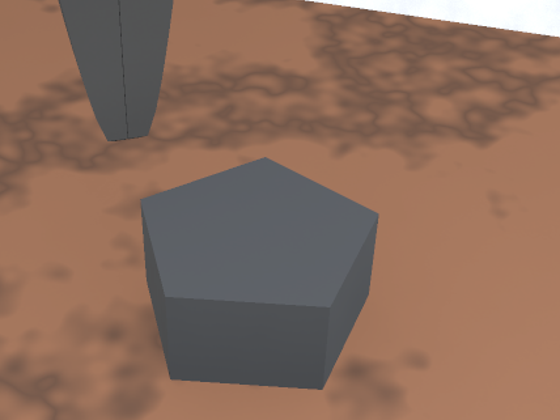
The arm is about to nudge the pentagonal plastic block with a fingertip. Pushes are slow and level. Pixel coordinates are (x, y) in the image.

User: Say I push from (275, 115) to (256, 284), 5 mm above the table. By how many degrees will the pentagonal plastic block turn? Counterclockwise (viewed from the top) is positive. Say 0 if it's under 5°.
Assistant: 0
